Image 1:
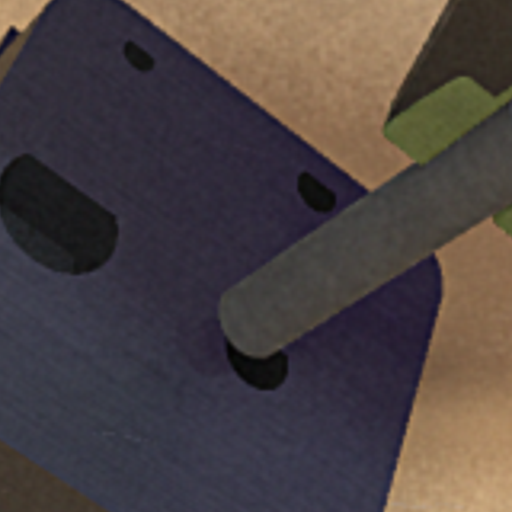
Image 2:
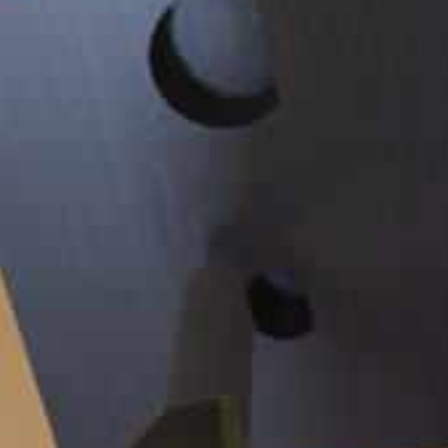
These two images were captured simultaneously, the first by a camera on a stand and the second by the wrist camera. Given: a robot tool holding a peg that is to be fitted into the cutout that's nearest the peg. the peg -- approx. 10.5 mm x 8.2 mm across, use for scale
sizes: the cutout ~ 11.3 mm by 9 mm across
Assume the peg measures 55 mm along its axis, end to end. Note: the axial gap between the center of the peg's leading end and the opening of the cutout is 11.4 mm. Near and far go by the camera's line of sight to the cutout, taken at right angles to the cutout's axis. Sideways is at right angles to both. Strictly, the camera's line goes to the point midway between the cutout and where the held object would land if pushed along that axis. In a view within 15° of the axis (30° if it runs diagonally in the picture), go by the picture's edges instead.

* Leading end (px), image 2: [223, 299]
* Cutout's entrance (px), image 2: [283, 302]
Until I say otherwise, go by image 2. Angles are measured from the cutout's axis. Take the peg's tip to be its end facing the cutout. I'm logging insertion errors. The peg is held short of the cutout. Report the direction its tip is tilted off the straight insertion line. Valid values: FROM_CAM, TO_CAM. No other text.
TO_CAM
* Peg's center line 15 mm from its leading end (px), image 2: [217, 363]
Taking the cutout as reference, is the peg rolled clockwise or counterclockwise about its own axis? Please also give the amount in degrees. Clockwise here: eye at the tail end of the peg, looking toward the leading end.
0 degrees
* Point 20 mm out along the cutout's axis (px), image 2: [282, 378]
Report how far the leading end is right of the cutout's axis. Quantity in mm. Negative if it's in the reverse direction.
-8
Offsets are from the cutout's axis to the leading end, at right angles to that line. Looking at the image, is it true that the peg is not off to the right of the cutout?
Yes
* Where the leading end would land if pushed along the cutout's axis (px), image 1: [203, 355]
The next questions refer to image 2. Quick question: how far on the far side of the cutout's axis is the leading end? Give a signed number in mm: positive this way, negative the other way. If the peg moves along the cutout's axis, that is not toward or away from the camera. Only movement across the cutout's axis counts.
-6
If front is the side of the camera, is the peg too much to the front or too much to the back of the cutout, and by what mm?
Too much to the front, 6 mm.
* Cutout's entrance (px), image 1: [257, 354]
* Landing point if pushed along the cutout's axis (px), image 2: [227, 261]
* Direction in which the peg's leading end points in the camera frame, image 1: [-0.61, 0.41, 0.68]
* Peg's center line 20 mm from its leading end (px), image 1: [344, 259]
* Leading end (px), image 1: [249, 321]
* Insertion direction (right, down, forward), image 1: [-0.58, 0.43, 0.69]
